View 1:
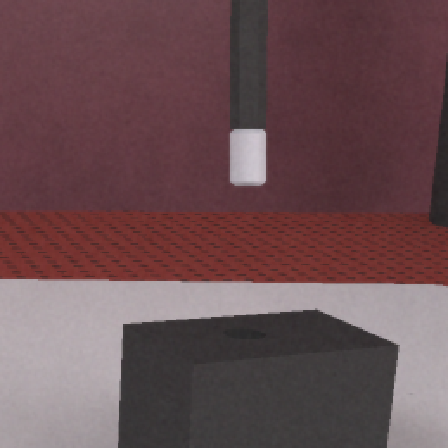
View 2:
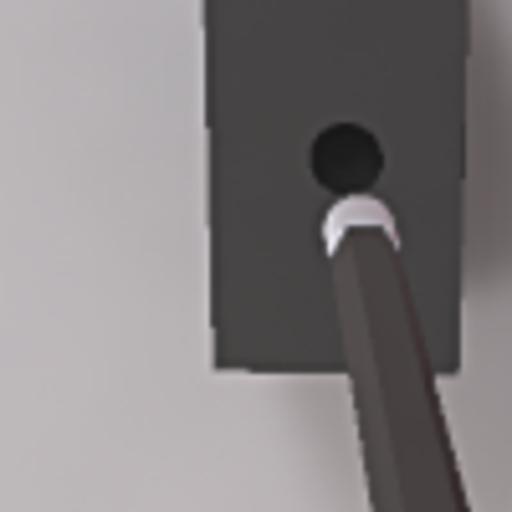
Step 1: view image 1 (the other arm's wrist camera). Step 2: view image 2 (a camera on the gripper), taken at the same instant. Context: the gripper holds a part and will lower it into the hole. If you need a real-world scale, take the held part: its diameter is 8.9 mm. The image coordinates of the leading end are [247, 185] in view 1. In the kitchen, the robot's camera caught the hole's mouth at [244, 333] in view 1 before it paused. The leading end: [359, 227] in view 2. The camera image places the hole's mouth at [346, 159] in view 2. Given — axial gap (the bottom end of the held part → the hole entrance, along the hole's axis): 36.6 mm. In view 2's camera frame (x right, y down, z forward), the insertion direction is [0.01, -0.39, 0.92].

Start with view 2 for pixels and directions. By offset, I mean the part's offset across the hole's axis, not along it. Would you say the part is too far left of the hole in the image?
No

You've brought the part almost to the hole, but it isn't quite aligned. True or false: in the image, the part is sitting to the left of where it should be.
False

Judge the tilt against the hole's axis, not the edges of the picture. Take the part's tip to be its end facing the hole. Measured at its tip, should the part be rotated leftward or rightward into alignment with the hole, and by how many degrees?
Rightward, 6°

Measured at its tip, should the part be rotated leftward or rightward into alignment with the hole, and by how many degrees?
Rightward, 6°
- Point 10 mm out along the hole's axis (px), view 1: [247, 295]
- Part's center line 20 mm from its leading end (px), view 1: [248, 100]
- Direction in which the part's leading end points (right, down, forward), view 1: [0.00, 0.96, 0.26]
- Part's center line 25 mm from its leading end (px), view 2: [370, 281]
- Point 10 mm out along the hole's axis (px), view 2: [342, 176]
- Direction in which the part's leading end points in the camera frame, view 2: [-0.10, -0.38, 0.92]
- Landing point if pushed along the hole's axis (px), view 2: [372, 160]
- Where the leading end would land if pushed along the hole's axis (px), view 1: [237, 330]

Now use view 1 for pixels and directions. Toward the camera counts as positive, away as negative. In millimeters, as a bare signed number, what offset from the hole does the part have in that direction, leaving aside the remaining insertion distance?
-3

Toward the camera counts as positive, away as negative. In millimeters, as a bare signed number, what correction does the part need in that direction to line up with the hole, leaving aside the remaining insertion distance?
3
